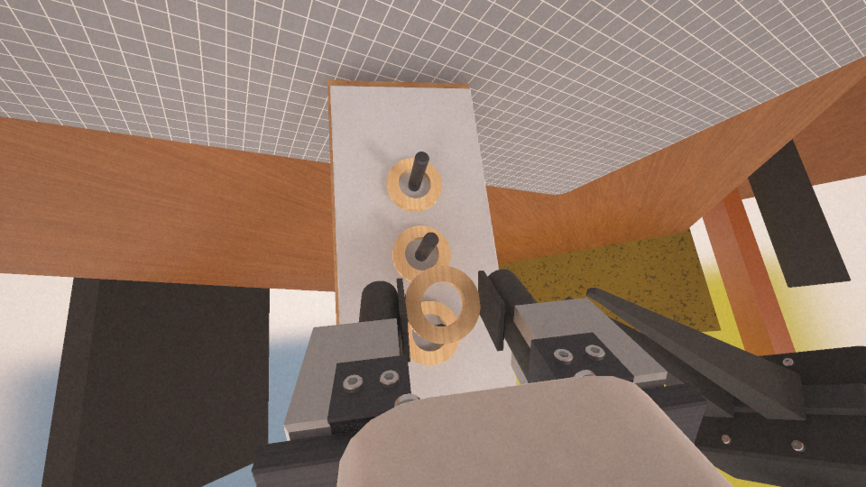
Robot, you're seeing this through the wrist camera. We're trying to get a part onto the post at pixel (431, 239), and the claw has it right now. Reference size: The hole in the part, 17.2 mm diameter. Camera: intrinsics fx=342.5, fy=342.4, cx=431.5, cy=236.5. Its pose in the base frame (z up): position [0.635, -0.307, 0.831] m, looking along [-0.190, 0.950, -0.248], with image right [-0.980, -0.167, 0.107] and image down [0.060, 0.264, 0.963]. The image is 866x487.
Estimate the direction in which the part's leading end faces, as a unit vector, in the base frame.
[0.02, 1.00, -0.07]
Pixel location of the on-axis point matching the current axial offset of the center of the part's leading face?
x=432, y=236
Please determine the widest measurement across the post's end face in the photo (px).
12
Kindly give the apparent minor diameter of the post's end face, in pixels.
11
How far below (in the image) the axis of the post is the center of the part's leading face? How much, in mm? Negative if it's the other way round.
+27
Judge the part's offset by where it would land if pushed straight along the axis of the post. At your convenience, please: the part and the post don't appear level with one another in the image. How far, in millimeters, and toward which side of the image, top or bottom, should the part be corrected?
Toward the top, 27 mm
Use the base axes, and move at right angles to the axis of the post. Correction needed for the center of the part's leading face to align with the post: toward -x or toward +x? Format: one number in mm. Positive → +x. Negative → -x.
0
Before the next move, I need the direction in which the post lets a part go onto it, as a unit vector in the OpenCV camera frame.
[-0.17, 0.26, 0.95]
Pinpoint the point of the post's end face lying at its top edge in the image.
x=431, y=233
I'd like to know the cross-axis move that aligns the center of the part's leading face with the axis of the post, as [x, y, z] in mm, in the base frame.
[0.3, 0.0, -27.6]
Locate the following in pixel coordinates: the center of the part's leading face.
x=441, y=304
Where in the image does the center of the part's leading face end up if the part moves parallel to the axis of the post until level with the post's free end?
x=439, y=304
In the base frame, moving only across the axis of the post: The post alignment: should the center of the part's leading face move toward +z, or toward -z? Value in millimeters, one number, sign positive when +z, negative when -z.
-28
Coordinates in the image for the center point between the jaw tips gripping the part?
x=441, y=294
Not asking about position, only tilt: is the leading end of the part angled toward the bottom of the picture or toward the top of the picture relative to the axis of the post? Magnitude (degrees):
4° up
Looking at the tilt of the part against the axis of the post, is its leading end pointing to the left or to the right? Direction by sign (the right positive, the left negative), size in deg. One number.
-1
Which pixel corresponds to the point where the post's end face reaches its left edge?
x=425, y=238
